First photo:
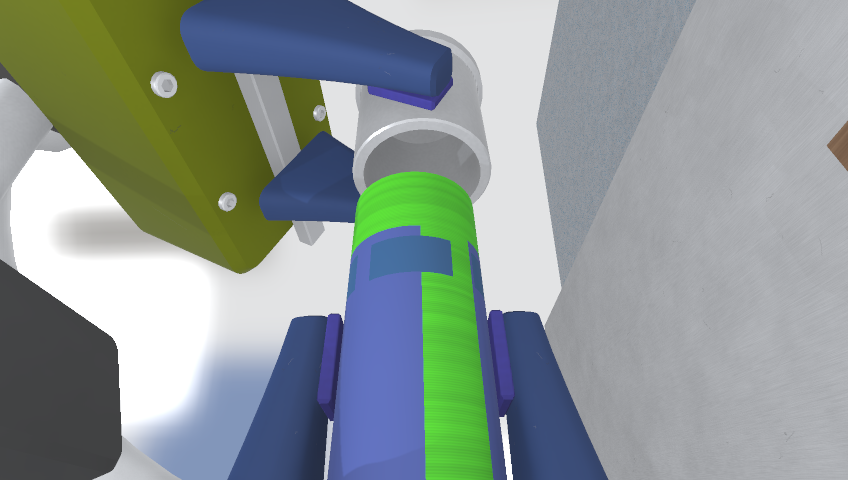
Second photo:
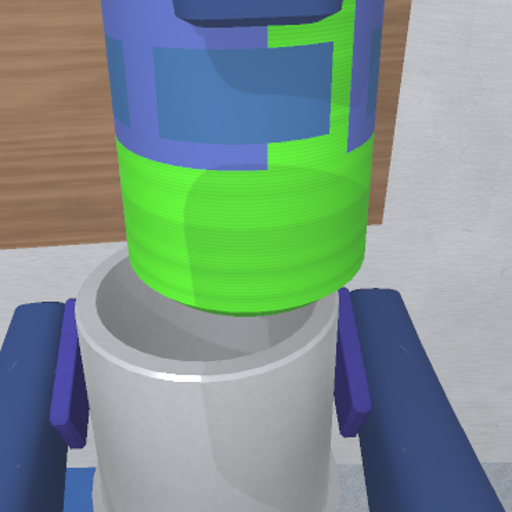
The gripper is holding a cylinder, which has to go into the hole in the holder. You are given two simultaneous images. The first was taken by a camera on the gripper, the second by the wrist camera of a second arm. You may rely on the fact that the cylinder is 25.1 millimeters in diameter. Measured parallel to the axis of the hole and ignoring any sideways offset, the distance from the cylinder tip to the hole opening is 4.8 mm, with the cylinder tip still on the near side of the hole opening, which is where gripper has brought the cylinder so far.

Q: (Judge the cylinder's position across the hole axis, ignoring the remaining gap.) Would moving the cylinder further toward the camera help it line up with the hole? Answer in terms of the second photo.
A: No
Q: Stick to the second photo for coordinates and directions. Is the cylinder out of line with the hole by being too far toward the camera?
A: Yes
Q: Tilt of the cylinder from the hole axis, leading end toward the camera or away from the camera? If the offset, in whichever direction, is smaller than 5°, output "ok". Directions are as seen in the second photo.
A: ok
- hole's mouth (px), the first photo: (422, 177)
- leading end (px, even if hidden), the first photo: (414, 208)
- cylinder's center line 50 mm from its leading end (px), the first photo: (417, 461)
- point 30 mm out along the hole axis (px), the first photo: (426, 297)
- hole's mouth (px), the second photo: (206, 286)
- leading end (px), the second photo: (245, 257)
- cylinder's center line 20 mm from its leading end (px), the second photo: (242, 77)
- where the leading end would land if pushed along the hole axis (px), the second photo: (246, 294)
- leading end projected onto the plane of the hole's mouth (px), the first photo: (414, 192)
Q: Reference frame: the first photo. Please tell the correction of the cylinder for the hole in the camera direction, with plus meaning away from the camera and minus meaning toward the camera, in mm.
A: -4 mm
